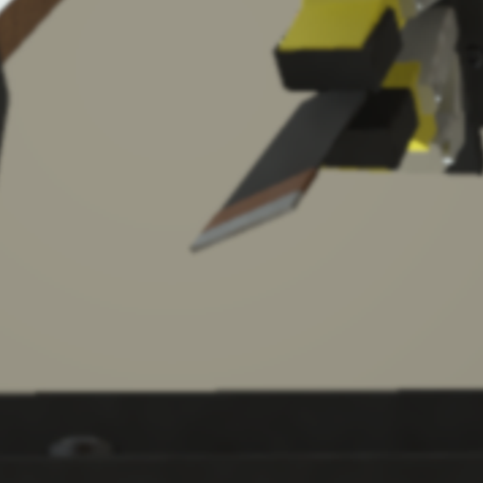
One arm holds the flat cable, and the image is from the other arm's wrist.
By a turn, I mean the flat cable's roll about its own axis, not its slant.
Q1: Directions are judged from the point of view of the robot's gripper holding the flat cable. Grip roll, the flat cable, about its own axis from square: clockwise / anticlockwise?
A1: clockwise
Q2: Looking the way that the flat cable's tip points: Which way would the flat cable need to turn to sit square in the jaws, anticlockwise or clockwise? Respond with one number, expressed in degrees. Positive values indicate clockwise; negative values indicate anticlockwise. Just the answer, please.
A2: -27
